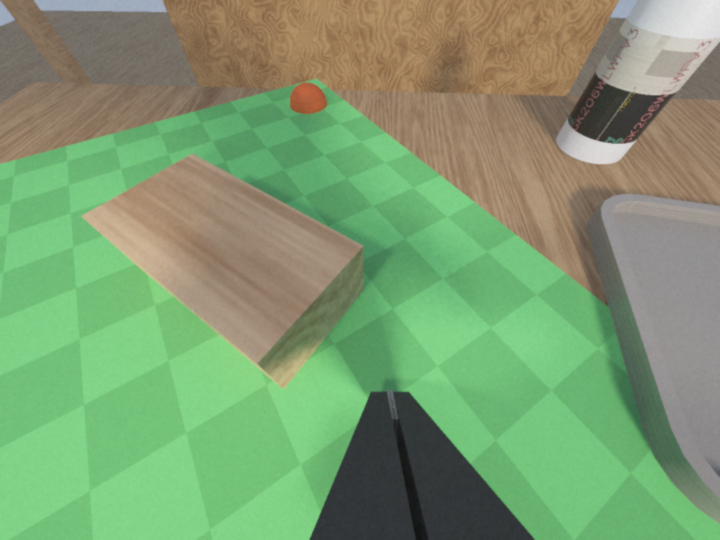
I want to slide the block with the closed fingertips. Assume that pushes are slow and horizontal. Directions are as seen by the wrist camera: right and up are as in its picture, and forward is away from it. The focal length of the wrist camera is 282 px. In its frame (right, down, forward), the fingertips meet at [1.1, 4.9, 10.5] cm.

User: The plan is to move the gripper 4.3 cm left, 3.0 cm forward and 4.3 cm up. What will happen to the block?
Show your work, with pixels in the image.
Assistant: The push goes from [389, 402] to [293, 283].
In the image, it goes mostly up.
The center of mass is at [231, 256]. Projected to the push's height, it's at [239, 267].
The push's line passes right of the center of mass.
Pushing up, right of the center of mass, turns it counterclockwise.
Answer: It slides, and turns counterclockwise by about 10° (seen from above).

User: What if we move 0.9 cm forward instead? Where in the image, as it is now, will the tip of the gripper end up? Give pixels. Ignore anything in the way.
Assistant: [387, 392]
